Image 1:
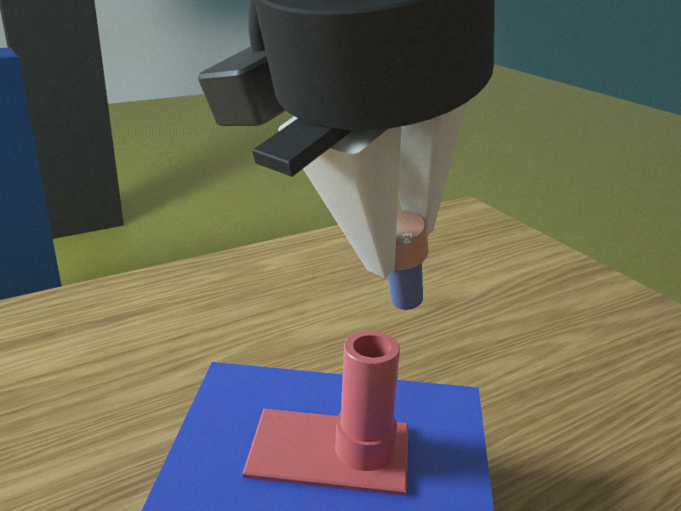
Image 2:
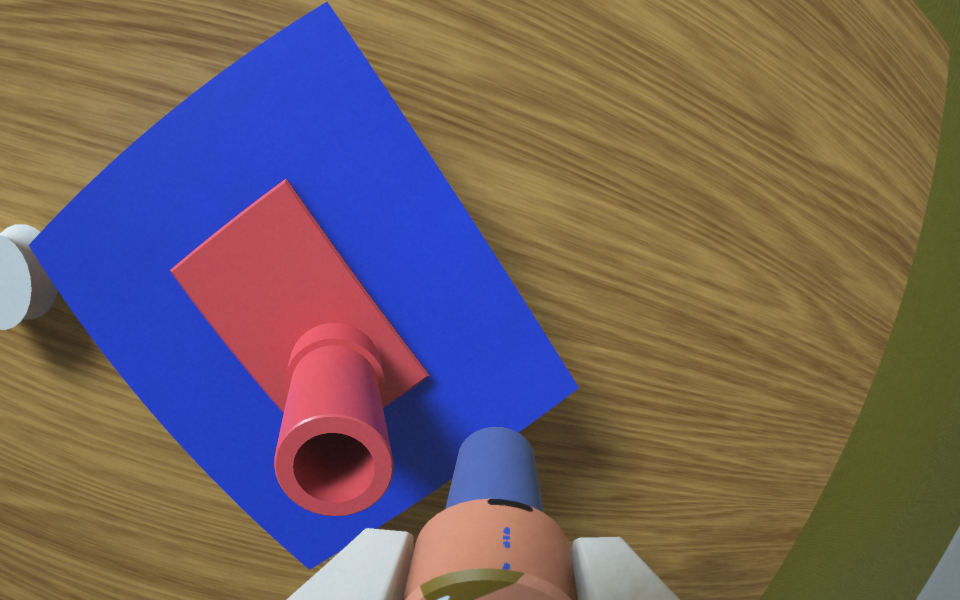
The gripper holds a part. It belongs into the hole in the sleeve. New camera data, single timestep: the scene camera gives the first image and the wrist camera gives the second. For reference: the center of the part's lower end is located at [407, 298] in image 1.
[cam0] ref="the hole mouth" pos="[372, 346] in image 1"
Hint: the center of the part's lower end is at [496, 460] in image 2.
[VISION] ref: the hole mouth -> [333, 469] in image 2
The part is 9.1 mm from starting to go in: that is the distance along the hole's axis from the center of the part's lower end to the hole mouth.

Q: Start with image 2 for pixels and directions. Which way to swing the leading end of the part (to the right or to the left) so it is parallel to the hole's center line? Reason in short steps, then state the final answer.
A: Leading end at [496, 460]
30 mm back along its center line: [492, 561]
If it were straight, that would be at [549, 554]
The difference has a component of 56.6 px to the left
At about 6.56 px/mm, that's 56.6 / 6.56 = 8.6 mm
Its tail end leans asin(8.6 / 30) = 17° that way, so its leading end points to the right
Final answer: left

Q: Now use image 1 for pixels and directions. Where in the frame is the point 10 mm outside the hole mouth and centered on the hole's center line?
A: [373, 327]

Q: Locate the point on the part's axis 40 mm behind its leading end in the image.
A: [400, 234]

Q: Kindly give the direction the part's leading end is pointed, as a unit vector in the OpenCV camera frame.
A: [0.14, 0.75, 0.65]

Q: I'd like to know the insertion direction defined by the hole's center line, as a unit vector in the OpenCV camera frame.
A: [-0.03, 0.89, 0.46]

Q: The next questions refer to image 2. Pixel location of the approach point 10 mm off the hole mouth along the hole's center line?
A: [334, 495]

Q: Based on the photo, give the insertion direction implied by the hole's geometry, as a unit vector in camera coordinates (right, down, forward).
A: [-0.24, -0.22, 0.94]

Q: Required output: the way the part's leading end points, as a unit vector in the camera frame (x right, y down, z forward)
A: [0.05, -0.24, 0.97]

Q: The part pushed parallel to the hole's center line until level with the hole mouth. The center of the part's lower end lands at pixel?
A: [484, 439]

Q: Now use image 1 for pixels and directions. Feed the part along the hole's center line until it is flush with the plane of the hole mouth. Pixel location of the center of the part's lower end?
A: [405, 314]

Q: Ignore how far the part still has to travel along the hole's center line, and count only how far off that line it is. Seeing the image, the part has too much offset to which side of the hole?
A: The right

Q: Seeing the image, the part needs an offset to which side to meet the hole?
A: The left
